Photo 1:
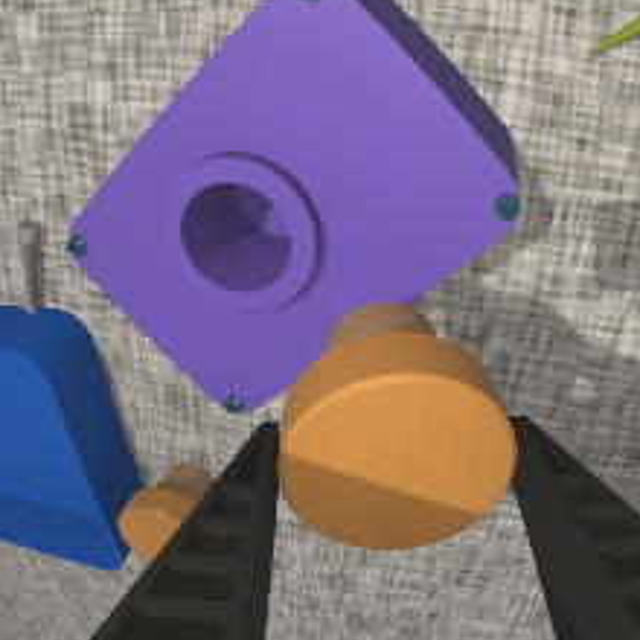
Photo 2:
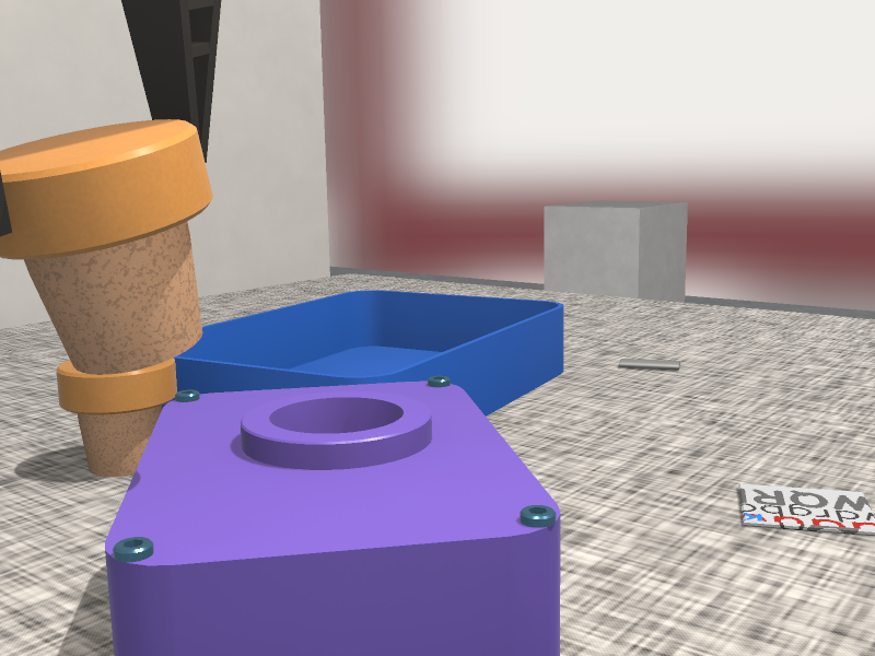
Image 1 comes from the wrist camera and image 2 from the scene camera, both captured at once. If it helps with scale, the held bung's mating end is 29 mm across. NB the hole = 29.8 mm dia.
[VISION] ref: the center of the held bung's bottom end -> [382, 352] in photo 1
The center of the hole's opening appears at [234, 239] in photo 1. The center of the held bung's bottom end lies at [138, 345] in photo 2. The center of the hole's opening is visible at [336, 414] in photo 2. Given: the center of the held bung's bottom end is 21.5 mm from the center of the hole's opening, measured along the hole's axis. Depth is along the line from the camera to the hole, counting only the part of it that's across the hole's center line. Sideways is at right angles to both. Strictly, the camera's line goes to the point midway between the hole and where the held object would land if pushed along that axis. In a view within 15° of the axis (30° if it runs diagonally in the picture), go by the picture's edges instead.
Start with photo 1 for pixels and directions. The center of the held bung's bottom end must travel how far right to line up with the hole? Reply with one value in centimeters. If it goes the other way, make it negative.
-4.3

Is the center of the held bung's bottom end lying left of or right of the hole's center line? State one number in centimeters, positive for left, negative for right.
-4.3

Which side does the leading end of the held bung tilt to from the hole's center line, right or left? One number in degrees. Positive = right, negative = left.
-12

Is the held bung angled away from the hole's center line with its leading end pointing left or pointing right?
Left

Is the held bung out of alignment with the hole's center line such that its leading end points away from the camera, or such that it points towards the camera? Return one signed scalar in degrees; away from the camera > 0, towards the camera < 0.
+8

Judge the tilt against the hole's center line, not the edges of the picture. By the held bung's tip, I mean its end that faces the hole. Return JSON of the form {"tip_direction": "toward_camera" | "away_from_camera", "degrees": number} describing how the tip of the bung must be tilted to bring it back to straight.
{"tip_direction": "toward_camera", "degrees": 8}
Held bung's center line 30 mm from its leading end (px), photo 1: [394, 442]
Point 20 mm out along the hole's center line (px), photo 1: [201, 273]
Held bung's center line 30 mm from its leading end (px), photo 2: [94, 194]
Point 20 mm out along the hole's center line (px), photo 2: [333, 325]
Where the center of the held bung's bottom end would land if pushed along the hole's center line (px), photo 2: [146, 454]
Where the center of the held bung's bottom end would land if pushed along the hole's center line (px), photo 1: [397, 304]

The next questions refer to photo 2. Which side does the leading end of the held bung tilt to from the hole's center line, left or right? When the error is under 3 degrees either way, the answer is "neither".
Right

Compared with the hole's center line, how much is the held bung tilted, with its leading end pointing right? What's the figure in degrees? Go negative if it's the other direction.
+10
